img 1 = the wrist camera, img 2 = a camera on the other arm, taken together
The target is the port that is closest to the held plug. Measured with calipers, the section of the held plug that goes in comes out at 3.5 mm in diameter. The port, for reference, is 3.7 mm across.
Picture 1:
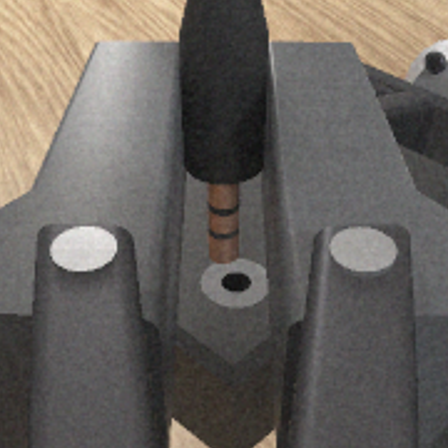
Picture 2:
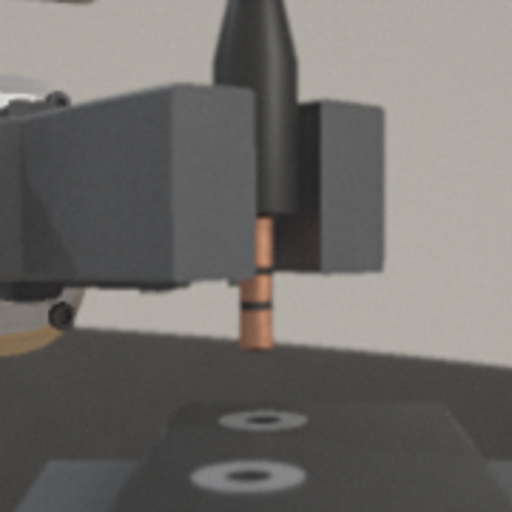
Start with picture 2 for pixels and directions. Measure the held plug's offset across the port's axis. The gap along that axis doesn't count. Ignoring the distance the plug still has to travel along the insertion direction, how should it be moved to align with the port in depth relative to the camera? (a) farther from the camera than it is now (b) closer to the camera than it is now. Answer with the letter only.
b
